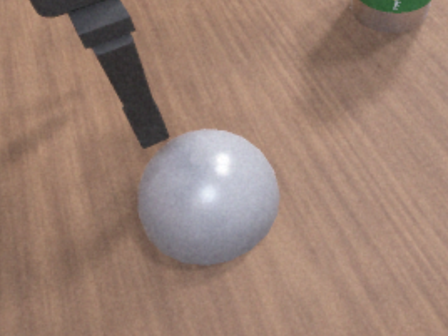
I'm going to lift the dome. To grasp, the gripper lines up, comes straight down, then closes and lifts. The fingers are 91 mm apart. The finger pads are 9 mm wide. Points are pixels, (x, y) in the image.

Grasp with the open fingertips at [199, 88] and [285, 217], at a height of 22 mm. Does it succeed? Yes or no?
No
